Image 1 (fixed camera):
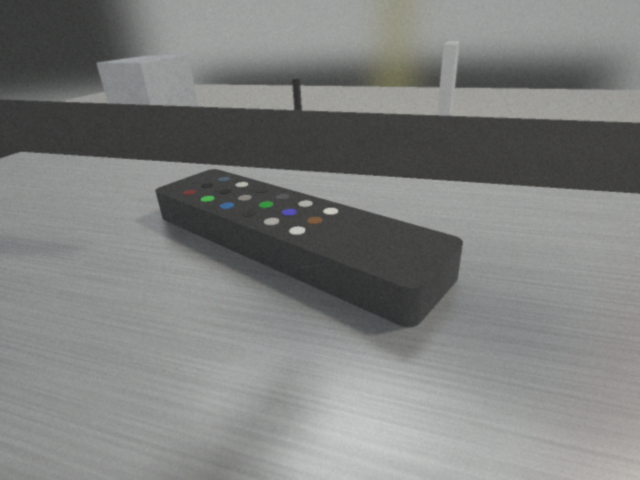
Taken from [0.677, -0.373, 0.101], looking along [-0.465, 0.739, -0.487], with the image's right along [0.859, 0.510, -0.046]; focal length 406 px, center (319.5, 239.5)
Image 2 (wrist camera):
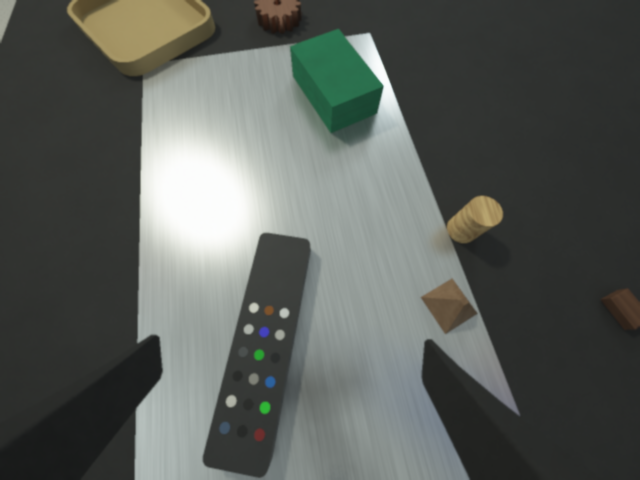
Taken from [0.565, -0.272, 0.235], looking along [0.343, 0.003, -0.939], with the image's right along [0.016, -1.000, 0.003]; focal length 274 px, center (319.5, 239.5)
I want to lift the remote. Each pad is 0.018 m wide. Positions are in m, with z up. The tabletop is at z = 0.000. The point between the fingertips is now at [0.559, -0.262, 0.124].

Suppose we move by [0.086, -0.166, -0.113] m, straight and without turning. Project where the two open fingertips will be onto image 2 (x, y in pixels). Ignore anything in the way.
[444, 243] and [557, 245]

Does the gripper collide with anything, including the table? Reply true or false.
false

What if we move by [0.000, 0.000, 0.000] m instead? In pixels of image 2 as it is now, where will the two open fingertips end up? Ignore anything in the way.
[162, 354] and [423, 359]

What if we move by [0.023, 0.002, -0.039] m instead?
[206, 303] and [387, 306]
